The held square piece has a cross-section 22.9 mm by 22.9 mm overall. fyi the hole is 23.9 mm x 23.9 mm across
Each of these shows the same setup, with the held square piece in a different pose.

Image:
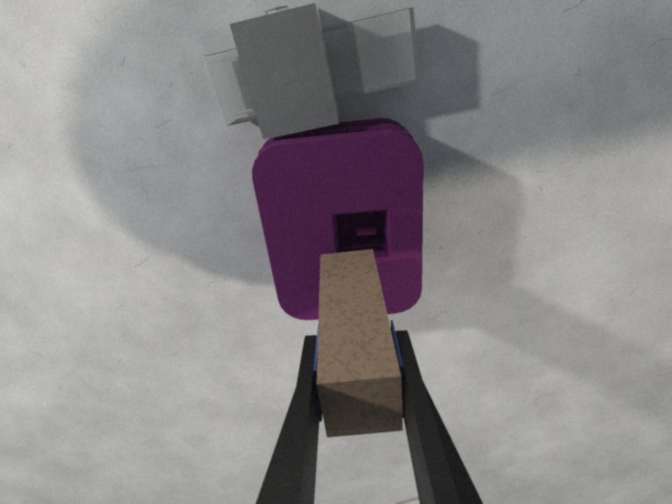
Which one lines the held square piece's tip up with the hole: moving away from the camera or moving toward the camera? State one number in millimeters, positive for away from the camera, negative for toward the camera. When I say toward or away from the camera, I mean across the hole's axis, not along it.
-12.4

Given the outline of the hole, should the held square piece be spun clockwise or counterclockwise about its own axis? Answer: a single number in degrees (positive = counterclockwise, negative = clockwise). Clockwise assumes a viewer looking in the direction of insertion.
0

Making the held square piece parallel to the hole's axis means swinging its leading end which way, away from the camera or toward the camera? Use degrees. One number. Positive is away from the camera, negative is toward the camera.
0

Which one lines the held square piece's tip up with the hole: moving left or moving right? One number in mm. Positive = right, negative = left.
7.3

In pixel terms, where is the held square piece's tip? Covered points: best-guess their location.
[349, 274]

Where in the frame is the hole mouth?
[362, 237]

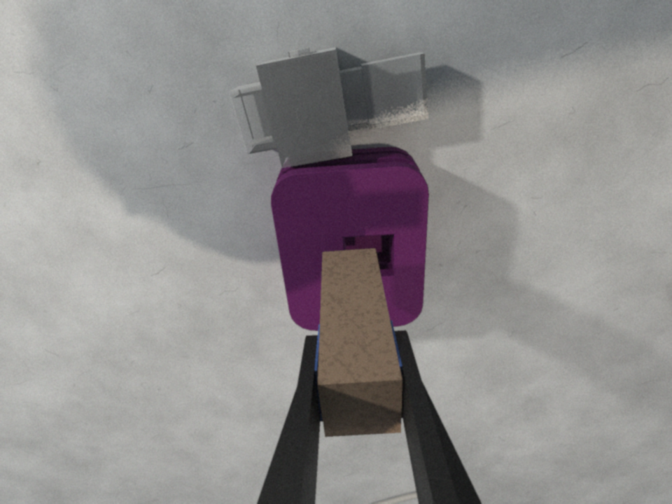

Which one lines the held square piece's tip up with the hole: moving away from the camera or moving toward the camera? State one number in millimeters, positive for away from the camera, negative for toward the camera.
5.0

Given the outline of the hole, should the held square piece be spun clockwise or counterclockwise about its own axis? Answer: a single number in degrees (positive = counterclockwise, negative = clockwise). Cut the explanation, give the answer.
0

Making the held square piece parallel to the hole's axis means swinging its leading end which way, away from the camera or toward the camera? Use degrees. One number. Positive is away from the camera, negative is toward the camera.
0

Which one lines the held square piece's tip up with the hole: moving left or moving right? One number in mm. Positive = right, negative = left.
9.9

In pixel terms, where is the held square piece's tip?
[350, 272]

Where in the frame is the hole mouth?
[370, 258]

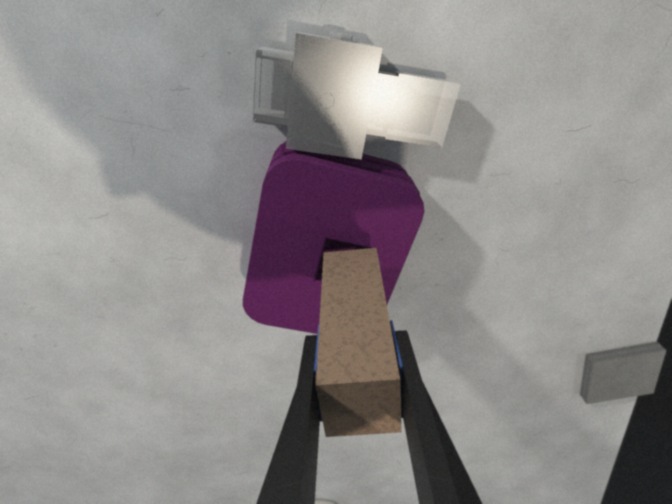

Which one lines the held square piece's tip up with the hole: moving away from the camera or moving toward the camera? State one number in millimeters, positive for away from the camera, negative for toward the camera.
3.5

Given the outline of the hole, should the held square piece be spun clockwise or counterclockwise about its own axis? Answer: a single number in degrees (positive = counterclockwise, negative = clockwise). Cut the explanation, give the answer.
-21

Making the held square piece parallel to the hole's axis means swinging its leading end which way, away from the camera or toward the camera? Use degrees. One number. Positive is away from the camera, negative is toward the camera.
-1

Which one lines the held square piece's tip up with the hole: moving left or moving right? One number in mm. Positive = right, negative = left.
-3.0

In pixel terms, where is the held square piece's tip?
[352, 272]

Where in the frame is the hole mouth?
[345, 265]
